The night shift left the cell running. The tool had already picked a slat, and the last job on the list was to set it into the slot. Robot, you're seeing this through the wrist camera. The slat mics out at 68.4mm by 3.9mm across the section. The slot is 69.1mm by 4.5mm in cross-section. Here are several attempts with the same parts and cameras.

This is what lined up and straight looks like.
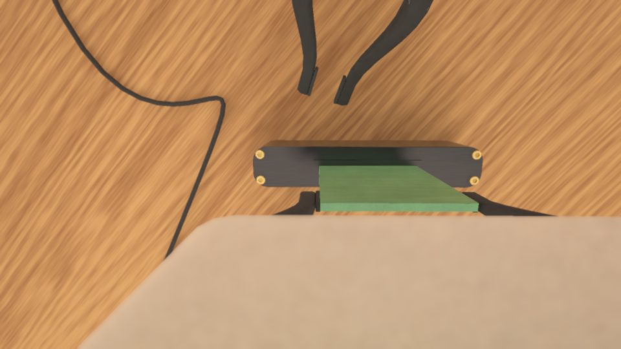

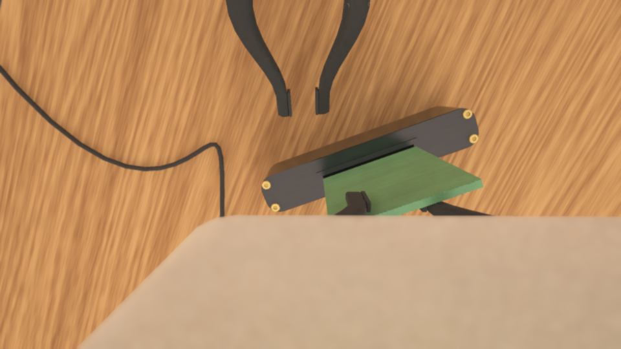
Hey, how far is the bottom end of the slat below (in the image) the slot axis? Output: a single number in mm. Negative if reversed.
0
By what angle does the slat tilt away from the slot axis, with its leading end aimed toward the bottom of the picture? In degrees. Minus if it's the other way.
0
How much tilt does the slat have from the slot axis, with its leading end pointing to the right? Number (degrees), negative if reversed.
0
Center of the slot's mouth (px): [368, 163]

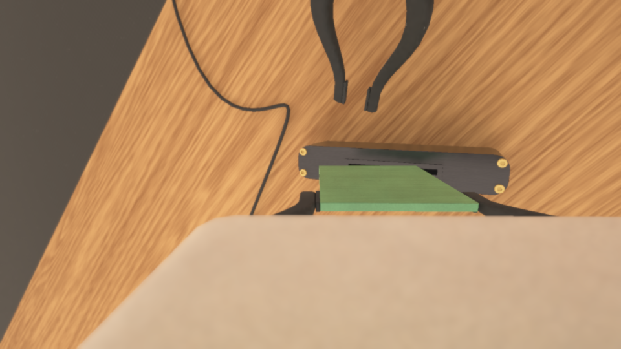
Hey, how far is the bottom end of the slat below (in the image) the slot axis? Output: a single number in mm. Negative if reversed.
-5
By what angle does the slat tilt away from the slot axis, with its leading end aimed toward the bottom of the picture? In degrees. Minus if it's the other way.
0
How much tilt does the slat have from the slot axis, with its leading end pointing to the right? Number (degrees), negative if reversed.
-22
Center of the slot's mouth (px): [390, 169]

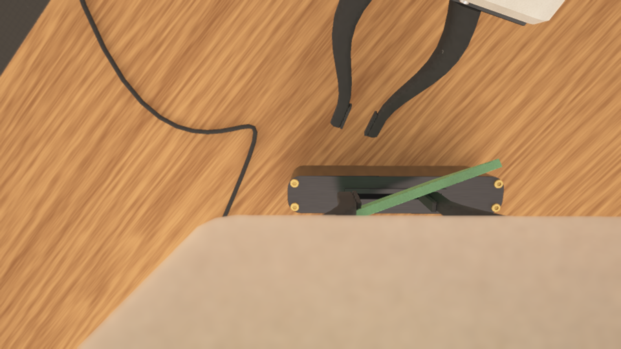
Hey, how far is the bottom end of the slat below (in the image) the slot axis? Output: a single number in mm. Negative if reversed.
-2
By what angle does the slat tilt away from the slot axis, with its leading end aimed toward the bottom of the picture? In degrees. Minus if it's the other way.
18
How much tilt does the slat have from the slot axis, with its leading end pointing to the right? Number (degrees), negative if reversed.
2
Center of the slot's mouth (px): [395, 196]
